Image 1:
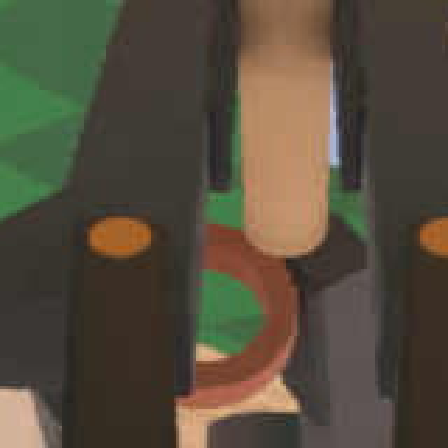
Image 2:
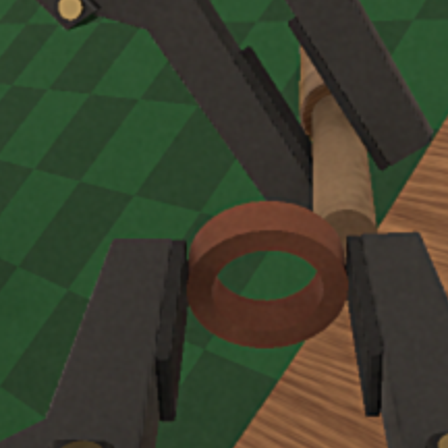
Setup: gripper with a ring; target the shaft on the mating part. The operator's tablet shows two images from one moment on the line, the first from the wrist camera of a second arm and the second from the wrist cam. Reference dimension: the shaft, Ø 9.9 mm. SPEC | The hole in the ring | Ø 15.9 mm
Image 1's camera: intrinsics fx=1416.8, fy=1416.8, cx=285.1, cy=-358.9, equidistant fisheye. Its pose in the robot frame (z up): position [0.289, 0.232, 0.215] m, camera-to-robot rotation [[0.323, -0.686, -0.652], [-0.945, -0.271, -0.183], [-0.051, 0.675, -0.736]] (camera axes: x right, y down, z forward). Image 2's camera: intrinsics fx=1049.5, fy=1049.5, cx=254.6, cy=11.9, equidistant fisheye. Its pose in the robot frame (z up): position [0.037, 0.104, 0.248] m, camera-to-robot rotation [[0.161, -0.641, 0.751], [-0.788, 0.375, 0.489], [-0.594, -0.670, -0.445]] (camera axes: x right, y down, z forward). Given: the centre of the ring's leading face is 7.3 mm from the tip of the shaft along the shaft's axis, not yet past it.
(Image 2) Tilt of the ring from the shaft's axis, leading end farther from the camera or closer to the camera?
Closer
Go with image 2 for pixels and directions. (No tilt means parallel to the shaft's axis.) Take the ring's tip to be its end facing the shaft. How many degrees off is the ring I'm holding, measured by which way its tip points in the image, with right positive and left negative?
-3°
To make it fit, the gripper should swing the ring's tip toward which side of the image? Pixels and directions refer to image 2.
Right
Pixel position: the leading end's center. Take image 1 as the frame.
[201, 302]
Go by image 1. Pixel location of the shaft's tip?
[285, 225]
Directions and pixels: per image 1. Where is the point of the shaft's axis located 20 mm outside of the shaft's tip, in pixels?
[285, 318]
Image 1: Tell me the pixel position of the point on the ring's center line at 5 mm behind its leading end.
[201, 319]
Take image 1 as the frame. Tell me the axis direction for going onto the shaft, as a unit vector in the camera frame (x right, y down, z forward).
[0.00, -0.89, -0.46]
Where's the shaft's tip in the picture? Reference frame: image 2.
[345, 237]
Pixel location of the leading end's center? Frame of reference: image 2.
[266, 261]
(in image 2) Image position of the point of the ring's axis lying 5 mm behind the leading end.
[267, 283]
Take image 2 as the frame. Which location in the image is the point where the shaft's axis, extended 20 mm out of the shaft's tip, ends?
[350, 307]
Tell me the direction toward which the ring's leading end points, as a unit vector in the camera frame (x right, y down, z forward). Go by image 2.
[-0.02, -0.46, 0.89]
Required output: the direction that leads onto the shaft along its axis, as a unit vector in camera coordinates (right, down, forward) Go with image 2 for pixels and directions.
[0.04, -0.29, 0.96]
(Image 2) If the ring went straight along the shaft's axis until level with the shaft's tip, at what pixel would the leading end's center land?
[267, 237]
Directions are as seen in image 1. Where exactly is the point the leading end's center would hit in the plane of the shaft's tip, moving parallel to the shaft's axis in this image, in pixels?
[198, 266]
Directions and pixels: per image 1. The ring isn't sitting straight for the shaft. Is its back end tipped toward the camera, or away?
Away
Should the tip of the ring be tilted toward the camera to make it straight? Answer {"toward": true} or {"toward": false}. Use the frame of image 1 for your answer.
{"toward": false}
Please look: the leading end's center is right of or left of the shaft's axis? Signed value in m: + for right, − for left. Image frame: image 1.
-0.0104
